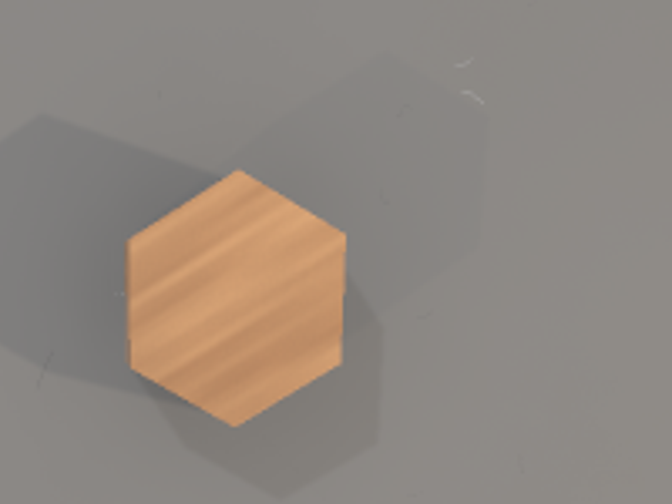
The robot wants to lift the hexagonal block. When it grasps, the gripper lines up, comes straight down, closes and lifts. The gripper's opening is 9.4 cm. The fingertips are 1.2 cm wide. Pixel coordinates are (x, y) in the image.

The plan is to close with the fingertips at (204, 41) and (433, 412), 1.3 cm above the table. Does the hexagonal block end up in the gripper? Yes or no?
No
